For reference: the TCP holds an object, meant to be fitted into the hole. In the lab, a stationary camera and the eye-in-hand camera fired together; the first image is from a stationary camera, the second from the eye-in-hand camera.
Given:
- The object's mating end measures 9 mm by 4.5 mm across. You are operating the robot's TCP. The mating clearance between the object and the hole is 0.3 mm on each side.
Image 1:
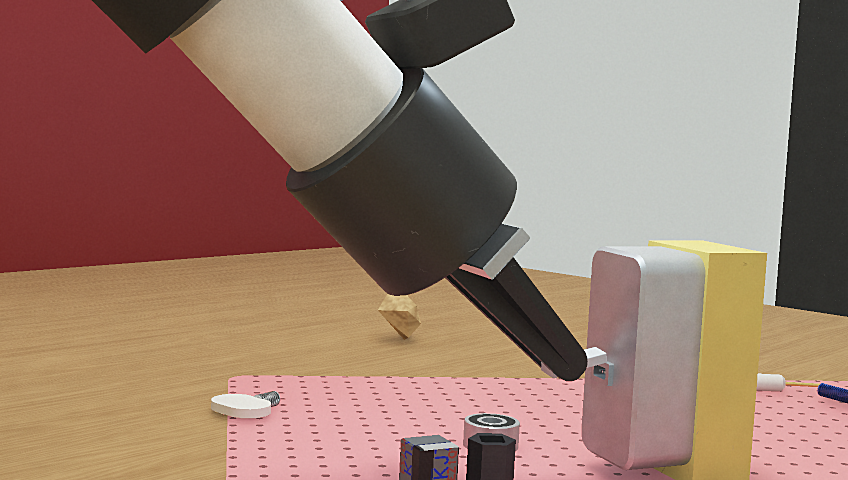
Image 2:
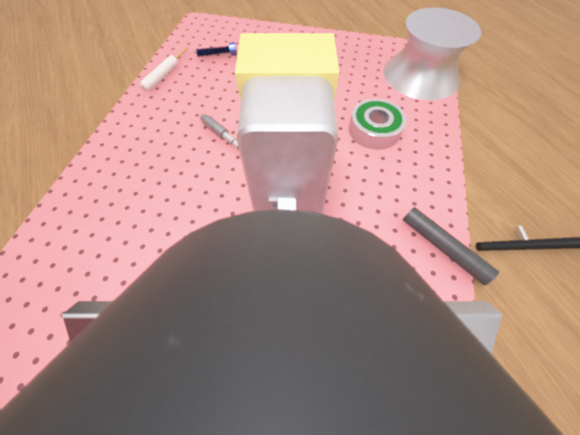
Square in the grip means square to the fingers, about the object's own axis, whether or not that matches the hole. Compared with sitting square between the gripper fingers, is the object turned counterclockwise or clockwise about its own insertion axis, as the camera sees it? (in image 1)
Clockwise
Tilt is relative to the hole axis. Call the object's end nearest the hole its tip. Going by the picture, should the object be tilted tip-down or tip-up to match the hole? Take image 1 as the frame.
tip-down
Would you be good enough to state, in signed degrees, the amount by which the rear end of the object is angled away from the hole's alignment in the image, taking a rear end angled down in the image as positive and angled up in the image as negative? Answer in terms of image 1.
+11°
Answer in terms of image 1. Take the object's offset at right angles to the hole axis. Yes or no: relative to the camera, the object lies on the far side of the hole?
No
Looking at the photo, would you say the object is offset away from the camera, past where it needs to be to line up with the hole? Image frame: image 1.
No
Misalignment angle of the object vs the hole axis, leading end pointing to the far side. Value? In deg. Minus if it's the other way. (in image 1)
-3
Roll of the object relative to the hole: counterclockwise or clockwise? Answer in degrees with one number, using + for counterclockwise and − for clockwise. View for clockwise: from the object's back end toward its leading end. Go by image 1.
-7
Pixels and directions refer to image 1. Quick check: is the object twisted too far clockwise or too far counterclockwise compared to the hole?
clockwise
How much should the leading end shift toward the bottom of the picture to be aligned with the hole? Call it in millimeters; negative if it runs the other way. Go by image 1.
7
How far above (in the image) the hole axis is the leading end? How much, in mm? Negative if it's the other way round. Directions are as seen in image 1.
7
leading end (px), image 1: [601, 354]
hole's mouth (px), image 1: [599, 371]
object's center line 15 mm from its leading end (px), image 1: [571, 362]
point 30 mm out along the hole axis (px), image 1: [538, 374]
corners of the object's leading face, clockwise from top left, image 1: [595, 346], [607, 353], [607, 362], [596, 356]
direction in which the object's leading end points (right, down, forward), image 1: [0.91, -0.19, 0.36]
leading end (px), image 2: [286, 199]
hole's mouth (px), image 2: [281, 205]
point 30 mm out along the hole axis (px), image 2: [281, 257]
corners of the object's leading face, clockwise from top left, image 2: [278, 197], [295, 198], [294, 201], [277, 200]
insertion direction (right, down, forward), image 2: [-0.01, -0.88, 0.48]
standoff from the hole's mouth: 1 mm
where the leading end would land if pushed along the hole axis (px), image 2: [286, 197]
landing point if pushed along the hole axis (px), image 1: [604, 354]
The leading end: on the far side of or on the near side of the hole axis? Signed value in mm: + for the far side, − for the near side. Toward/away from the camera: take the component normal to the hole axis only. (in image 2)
-8
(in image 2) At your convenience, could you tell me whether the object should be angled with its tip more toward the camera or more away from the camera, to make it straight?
Away
